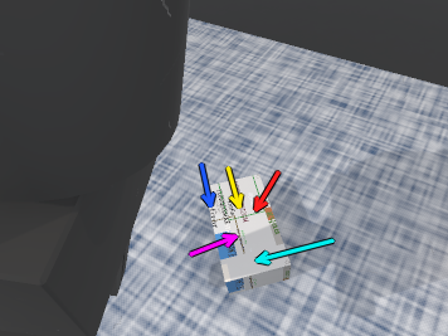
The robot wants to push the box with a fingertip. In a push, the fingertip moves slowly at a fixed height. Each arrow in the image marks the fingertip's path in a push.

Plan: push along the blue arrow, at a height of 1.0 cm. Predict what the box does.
It slides, and turns counterclockwise by about 10° (seen from above).
